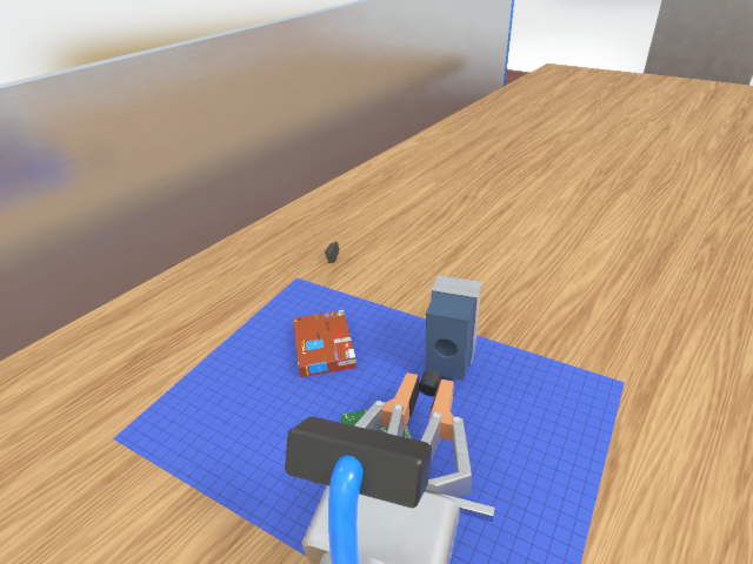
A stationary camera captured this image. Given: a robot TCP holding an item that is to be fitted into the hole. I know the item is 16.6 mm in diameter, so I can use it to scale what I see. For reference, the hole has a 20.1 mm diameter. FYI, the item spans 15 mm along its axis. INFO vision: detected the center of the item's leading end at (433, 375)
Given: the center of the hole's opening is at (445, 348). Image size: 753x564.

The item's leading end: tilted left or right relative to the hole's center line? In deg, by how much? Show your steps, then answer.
Leading end at (433, 375)
10 mm back along its center line: (429, 385)
If it were straight, that would be at (430, 384)
The difference has a component of 0.2 px left
At about 1.26 px/mm, that's 0.2 / 1.26 = 0.2 mm
Its back end leans asin(0.2 / 10) = 1° that way, so its leading end points right
Final answer: 1 deg right

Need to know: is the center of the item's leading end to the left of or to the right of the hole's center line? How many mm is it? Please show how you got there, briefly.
Leading end at (433, 375), hole at (445, 348)
Gap along the axis ≈ 31.5 mm
Pushed straight in, it lands at (441, 349)
Its miss has a component of 3.1 px left
Scale that way ≈ 1.18 px/mm
Offset = 3.1 / 1.18 = 2.6 mm
Final answer: 2.6 mm left

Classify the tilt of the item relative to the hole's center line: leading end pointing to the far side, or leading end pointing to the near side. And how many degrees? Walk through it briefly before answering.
If it were straight, the item would be seen about 48° from end-on
It's seen about 59° from end-on
Its back end leans 59 - 48 = 11° to the far side, so its leading end points to the near side
Final answer: 11 deg to the near side

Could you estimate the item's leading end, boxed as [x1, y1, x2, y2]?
[423, 369, 443, 381]

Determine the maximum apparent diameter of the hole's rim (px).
24

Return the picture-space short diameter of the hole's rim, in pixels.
17

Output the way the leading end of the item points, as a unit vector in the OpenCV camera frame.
[0.36, -0.71, 0.61]
